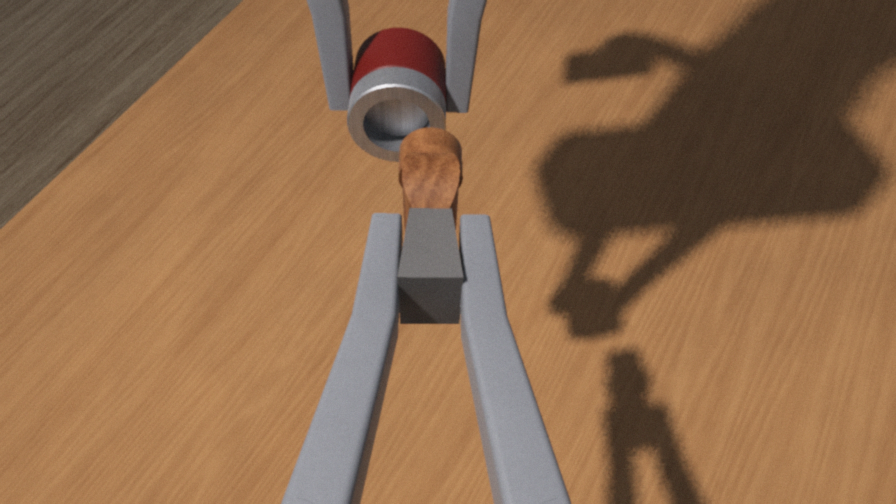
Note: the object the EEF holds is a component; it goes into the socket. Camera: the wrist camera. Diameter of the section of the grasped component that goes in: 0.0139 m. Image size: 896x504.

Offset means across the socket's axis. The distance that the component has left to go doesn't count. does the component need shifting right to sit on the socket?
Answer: no
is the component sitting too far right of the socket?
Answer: yes
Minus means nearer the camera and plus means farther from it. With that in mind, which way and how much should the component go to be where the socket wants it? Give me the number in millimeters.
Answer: +3.3 mm
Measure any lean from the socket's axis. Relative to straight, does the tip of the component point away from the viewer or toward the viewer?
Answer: toward
